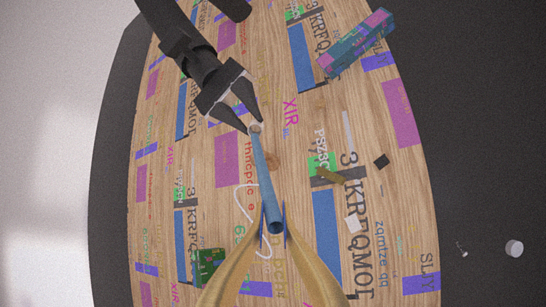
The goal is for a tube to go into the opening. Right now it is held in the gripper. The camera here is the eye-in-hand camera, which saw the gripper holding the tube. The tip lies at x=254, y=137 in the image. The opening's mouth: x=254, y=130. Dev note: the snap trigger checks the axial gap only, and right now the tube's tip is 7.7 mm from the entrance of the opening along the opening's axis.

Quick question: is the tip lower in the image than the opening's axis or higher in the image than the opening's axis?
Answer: Lower

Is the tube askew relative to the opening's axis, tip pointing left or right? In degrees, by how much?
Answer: Left, 8°

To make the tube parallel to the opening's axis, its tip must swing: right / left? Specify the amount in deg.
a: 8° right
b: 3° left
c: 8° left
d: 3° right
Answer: a

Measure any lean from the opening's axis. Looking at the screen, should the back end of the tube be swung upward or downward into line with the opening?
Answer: upward

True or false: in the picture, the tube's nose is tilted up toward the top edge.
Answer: True
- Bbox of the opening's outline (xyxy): [248, 124, 261, 136]
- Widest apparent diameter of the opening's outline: 13 px
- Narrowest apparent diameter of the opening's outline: 12 px
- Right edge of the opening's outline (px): x=261, y=130
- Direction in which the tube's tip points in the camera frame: [-0.13, -0.34, 0.93]
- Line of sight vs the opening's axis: 12°
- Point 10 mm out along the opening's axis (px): x=254, y=132
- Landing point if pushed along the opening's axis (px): x=255, y=135
